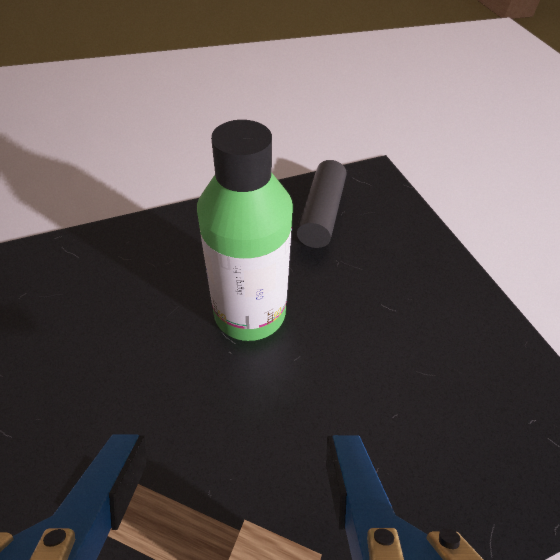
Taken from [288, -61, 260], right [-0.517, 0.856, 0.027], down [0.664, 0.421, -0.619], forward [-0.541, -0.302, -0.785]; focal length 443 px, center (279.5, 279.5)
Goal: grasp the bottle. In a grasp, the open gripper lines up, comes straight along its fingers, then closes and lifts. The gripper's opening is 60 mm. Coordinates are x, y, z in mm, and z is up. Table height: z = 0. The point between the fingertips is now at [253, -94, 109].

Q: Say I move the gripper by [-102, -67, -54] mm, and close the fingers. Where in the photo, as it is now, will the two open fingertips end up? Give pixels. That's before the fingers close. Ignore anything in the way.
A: [194, 269] and [295, 271]

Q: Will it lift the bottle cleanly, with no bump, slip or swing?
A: Yes

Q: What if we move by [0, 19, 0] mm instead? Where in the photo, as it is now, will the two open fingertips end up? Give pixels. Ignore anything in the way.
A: [191, 482] and [379, 482]

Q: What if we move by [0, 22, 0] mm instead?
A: [199, 487] and [387, 487]

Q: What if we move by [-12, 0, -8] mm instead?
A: [171, 428] and [338, 428]

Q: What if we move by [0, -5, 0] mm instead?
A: [133, 441] and [312, 442]

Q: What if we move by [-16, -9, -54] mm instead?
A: [179, 446] and [312, 447]

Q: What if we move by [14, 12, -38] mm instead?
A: [165, 532] and [325, 532]

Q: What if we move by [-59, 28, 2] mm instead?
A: [306, 352] and [463, 353]

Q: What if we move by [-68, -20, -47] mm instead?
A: [226, 342] and [343, 343]
